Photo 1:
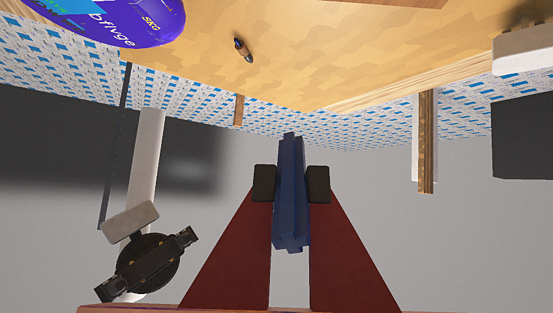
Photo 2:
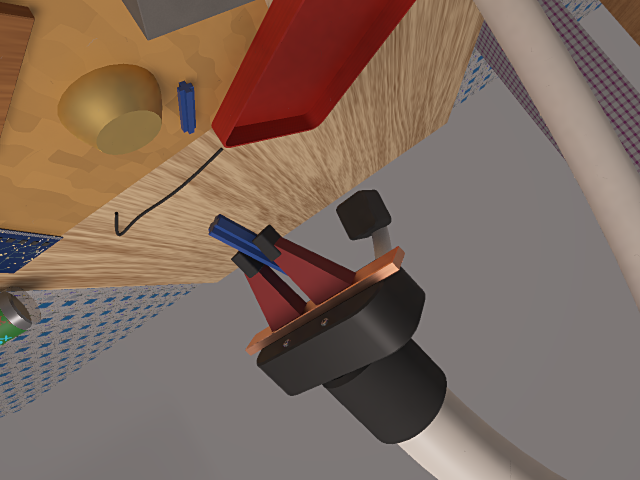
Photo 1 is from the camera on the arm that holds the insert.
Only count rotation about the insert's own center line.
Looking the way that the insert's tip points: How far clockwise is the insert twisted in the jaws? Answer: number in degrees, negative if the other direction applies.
-17
